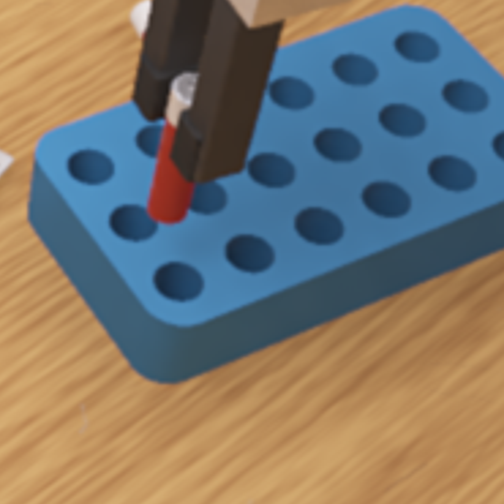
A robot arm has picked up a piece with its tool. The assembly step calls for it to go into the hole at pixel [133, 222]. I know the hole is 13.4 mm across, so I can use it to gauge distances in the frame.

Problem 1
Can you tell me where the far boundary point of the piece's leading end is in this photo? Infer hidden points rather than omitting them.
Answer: (170, 195)
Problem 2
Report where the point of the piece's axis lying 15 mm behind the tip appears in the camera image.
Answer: (176, 170)
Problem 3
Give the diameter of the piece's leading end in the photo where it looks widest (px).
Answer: 40 px
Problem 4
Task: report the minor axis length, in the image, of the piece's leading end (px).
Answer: 29 px
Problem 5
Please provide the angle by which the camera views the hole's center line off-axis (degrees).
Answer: 41°
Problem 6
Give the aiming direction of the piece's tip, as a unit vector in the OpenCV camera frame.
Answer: [0.00, 0.64, 0.77]
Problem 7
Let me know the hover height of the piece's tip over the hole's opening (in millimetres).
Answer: 21.0 mm
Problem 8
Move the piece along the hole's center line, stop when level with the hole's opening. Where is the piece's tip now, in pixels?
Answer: (155, 261)
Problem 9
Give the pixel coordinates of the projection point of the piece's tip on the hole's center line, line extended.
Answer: (144, 170)
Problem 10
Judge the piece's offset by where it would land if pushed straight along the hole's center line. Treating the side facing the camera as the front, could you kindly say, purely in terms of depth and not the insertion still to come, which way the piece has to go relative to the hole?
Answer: Toward the back
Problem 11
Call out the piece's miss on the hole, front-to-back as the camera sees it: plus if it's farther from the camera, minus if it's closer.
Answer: -11.7 mm
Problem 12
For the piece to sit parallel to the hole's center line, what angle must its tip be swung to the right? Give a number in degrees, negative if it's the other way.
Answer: 0
